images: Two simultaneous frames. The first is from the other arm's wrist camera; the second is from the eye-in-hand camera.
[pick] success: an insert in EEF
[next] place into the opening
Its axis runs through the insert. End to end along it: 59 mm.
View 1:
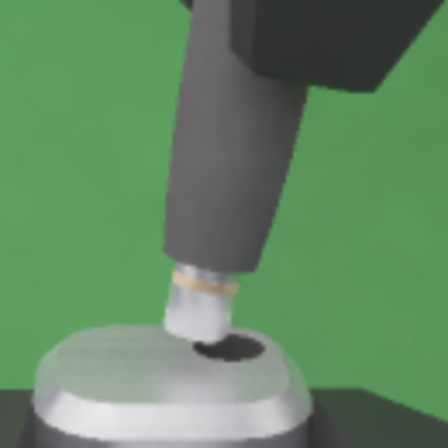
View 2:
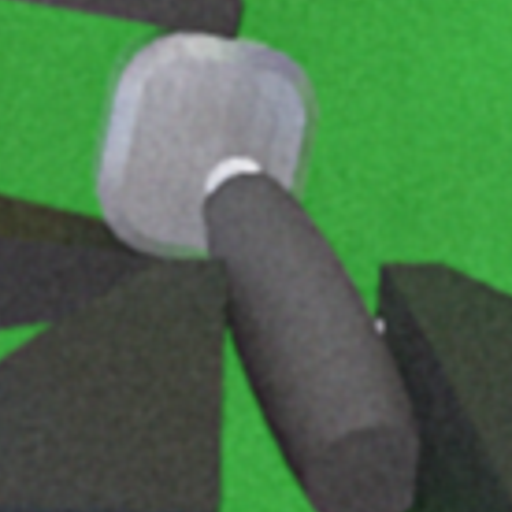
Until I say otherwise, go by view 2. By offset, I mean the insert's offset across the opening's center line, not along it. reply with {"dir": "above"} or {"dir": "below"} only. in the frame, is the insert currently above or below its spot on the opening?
{"dir": "above"}
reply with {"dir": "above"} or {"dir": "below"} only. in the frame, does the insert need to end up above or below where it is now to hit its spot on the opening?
{"dir": "below"}
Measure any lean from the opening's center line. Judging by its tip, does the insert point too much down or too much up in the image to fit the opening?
up
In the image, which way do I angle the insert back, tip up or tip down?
Tip down
